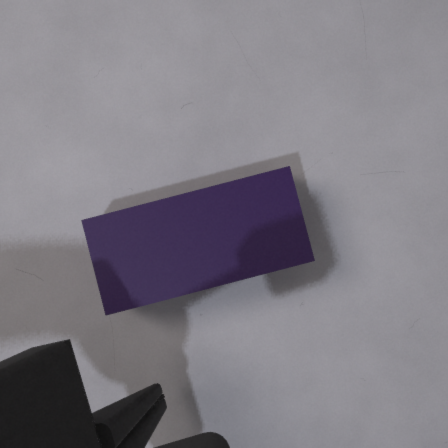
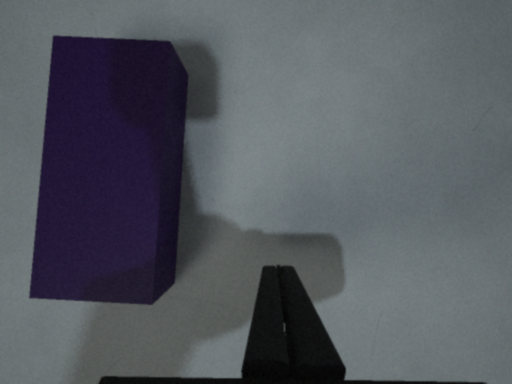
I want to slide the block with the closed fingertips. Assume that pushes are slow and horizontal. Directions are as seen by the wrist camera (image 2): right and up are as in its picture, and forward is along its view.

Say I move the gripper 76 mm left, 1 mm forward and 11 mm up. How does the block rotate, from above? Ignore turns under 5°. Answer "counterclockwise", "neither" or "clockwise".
clockwise

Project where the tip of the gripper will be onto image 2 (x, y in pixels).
(115, 245)

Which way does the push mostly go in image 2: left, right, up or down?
left

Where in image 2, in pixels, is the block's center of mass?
(119, 171)

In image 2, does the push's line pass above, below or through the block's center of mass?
Below it
